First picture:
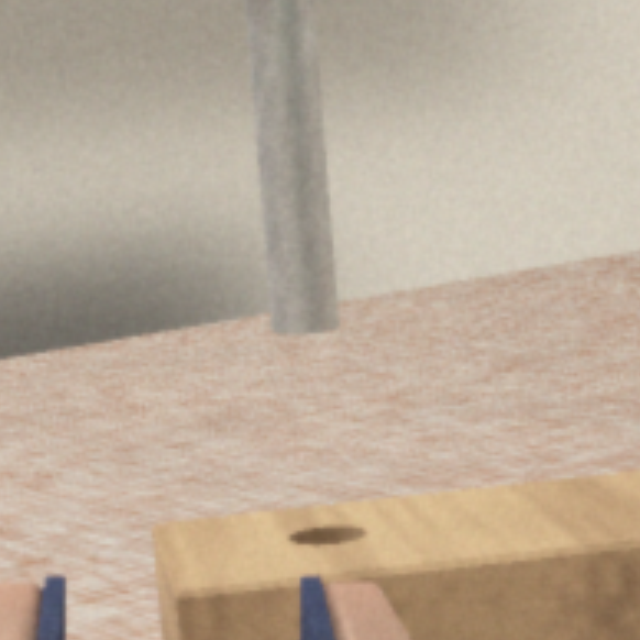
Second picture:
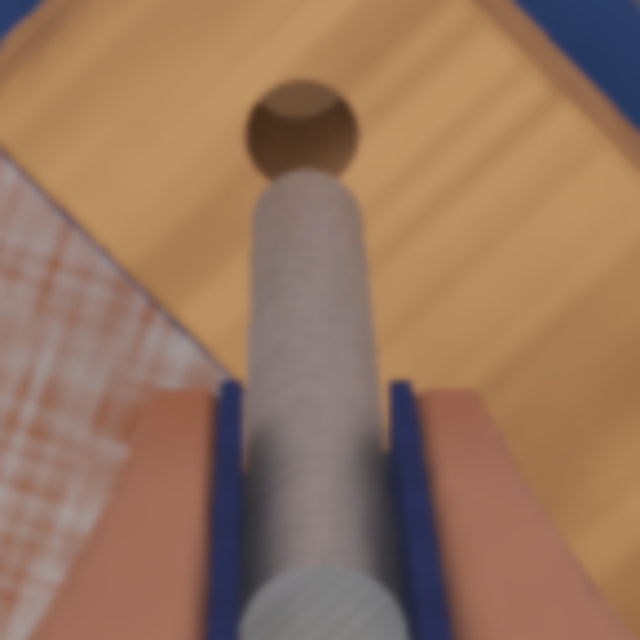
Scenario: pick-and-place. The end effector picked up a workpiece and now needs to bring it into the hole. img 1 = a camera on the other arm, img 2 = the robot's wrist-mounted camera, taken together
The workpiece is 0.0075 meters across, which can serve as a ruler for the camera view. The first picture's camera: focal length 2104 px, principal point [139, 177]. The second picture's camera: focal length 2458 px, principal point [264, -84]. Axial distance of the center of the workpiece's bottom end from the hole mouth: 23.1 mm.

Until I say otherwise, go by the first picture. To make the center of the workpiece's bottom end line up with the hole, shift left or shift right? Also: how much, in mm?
0 mm

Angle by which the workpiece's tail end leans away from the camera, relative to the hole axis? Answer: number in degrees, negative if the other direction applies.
-0.8
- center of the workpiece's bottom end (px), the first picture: [305, 329]
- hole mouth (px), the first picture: [327, 535]
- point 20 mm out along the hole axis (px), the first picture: [311, 356]
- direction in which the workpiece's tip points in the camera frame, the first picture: [0.08, 0.99, 0.07]
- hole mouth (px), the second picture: [302, 135]
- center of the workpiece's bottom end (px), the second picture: [307, 223]
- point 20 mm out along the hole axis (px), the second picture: [306, 215]
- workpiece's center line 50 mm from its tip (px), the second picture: [320, 571]
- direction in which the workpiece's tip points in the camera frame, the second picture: [0.00, -0.21, 0.98]
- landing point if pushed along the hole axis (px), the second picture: [301, 129]
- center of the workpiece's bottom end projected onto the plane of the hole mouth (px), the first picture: [324, 535]
